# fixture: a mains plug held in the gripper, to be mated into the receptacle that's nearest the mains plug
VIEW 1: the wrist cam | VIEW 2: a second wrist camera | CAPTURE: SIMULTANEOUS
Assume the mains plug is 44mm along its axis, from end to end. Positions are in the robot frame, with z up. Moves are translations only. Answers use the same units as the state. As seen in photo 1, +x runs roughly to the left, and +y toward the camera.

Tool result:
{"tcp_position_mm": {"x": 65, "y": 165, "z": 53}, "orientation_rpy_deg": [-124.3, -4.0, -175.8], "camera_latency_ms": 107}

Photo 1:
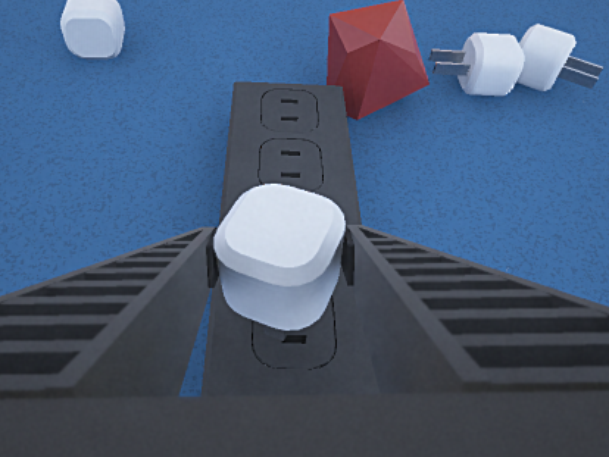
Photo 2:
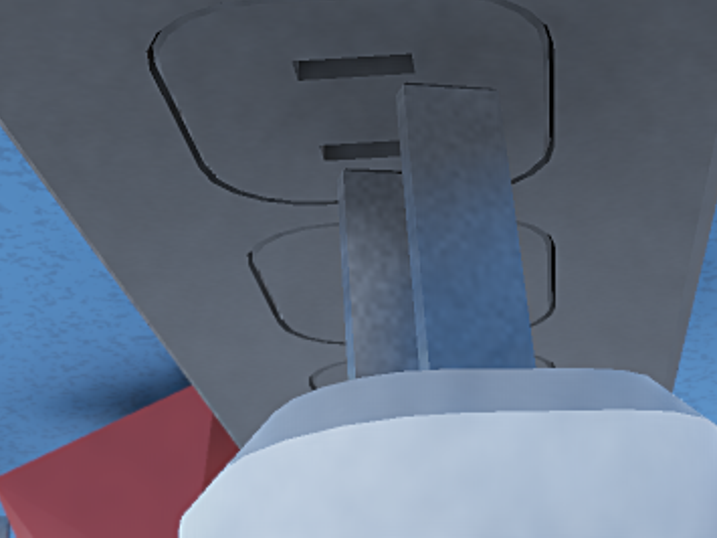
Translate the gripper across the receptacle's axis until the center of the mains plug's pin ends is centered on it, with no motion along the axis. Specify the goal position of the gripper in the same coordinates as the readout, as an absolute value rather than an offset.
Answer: {"x": 62, "y": 164, "z": 53}
